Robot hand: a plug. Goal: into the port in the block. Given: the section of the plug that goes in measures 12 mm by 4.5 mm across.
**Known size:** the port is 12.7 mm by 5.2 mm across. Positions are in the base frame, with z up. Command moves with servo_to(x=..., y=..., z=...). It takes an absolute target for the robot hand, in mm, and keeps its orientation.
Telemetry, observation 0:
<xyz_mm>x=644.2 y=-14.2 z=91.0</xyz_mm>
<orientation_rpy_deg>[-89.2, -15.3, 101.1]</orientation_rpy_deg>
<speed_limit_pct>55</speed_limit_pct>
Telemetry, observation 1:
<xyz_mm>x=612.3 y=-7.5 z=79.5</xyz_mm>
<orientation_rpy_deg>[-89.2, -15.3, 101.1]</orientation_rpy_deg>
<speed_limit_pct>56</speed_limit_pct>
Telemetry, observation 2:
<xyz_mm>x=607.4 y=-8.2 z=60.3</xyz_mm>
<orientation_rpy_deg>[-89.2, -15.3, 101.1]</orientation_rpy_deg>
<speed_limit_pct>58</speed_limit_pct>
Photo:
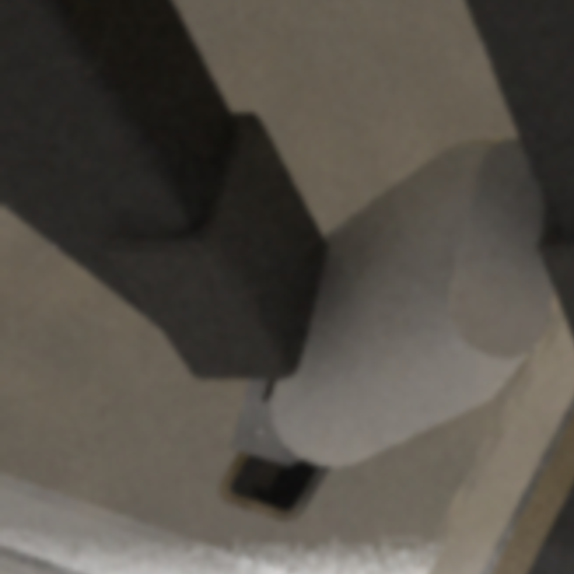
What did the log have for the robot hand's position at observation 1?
x=612.3 y=-7.5 z=79.5
